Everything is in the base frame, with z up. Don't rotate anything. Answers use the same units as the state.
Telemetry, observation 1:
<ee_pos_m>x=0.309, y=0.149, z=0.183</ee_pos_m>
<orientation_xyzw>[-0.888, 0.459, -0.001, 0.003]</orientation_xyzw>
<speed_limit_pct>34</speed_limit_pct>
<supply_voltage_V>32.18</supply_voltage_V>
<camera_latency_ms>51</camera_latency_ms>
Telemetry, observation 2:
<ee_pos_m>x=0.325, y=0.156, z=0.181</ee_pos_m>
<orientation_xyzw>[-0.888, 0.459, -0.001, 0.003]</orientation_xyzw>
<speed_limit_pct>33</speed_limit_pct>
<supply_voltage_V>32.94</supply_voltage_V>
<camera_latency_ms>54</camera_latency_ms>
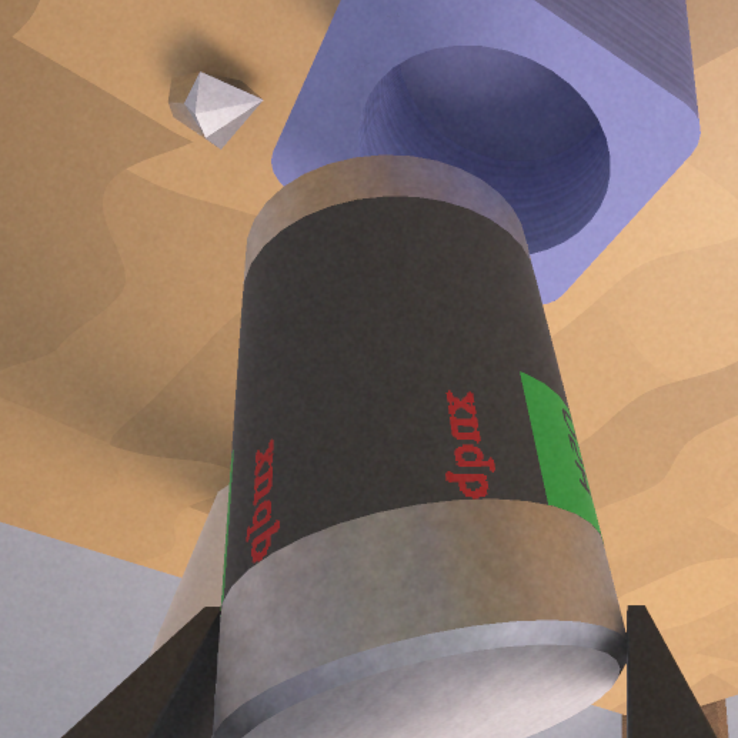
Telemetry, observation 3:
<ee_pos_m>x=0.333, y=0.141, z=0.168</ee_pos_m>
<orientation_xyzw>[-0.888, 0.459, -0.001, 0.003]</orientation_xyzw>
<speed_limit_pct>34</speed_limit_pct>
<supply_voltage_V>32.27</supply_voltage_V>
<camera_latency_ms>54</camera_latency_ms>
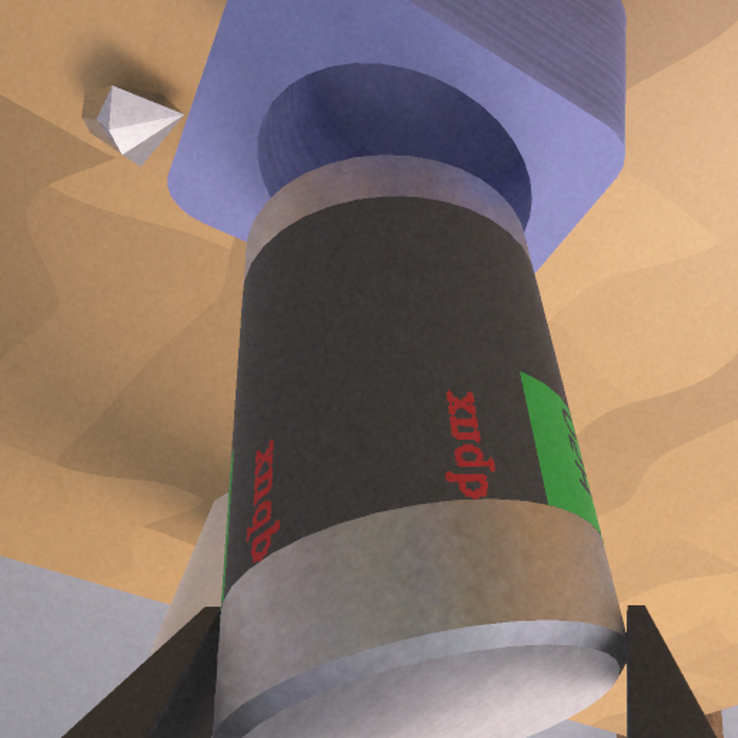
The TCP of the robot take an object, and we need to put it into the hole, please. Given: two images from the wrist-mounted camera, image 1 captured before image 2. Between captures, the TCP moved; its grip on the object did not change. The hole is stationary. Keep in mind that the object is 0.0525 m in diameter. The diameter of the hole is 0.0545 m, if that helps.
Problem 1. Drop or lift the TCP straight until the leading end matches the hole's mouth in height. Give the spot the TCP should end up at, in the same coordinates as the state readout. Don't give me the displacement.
x=0.333, y=0.141, z=0.154

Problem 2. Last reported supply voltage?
32.27 V
